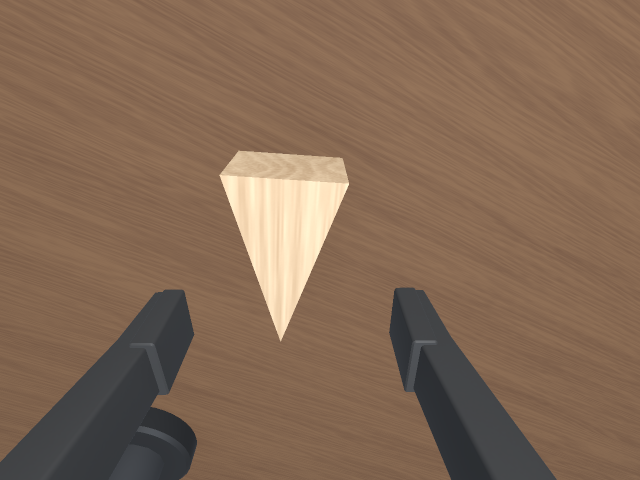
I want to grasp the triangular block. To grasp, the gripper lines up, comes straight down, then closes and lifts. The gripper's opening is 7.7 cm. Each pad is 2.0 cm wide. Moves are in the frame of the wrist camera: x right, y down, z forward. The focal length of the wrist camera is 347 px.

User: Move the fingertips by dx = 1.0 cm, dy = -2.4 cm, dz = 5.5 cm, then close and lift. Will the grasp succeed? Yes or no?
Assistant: Yes

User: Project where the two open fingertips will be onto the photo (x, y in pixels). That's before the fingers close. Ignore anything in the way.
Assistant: [245, 247] and [388, 246]

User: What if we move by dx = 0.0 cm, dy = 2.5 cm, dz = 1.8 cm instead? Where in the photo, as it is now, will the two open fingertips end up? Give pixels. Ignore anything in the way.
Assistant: [205, 362] and [382, 361]

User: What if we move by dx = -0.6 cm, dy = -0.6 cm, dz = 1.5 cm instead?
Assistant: [188, 292] and [370, 290]

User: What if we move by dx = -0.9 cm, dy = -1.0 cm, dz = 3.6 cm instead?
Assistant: [198, 276] and [357, 275]

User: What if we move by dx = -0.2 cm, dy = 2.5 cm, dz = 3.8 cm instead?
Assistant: [213, 348] and [370, 346]

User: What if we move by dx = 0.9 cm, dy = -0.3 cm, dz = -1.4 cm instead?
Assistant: [200, 312] and [426, 310]

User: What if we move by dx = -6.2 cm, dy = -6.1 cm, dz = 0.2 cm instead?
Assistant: [33, 155] and [232, 154]
